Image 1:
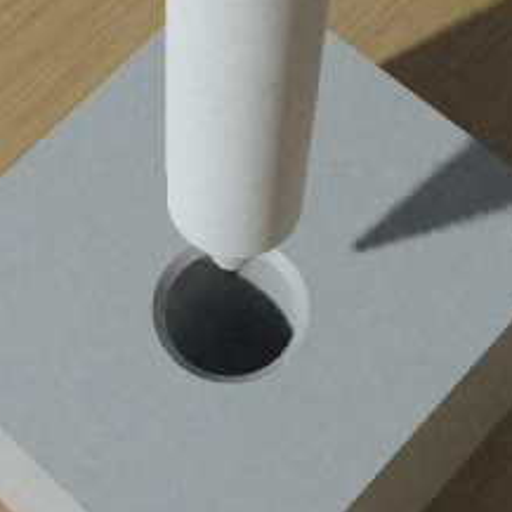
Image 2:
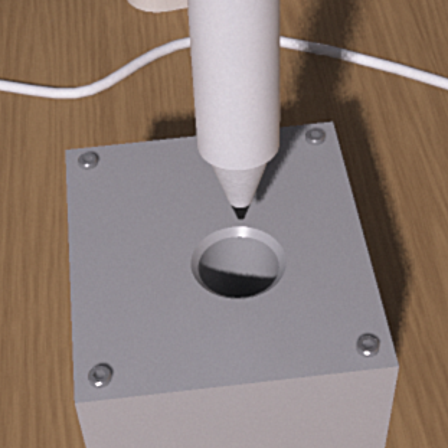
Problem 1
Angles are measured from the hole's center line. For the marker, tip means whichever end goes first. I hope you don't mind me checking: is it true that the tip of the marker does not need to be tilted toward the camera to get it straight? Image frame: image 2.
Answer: Yes
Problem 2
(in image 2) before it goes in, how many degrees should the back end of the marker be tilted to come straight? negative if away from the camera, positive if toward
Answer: +4°
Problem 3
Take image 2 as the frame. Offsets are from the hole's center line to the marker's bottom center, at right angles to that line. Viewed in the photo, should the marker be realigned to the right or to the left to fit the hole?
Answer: Left
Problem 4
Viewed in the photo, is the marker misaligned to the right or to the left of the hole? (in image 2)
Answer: Right
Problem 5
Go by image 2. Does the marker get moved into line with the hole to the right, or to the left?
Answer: left
